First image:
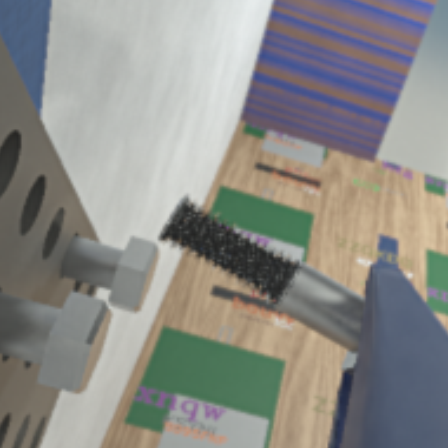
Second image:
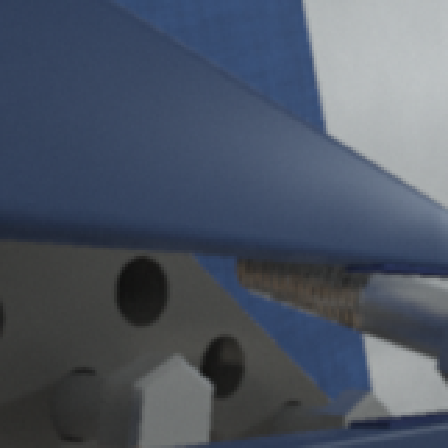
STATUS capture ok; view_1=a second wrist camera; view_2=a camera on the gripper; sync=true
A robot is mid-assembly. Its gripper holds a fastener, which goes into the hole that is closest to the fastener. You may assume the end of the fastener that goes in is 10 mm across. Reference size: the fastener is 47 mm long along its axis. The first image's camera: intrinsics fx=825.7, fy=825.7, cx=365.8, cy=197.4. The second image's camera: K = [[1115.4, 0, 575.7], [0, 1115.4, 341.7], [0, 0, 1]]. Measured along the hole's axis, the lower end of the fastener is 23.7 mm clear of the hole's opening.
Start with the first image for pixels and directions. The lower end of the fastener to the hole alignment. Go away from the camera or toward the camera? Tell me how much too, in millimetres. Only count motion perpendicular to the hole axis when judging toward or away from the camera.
Away, 3 mm

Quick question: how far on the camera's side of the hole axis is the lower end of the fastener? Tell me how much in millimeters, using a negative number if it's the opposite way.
3

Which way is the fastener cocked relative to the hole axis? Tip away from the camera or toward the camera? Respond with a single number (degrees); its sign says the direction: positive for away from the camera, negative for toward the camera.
-1.0

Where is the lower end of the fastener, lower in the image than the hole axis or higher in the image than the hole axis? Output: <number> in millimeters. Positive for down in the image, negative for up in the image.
-5

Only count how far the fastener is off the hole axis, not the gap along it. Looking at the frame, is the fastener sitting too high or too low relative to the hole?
Too high

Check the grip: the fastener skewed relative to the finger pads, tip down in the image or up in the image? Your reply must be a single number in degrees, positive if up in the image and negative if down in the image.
17.8

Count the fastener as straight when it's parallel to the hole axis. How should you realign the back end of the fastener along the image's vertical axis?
Tilt it up
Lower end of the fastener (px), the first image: (171, 217)
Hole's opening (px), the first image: (33, 205)
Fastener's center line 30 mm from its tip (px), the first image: (318, 302)
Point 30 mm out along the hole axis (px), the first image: (199, 254)
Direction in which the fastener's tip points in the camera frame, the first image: [-0.85, -0.51, -0.11]
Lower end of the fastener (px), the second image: (258, 259)
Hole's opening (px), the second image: (142, 291)
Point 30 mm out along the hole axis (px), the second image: (297, 301)
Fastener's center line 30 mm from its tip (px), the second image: (417, 315)
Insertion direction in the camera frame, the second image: [-0.92, -0.07, 0.40]
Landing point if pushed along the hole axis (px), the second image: (137, 254)
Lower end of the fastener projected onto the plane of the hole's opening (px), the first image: (37, 176)
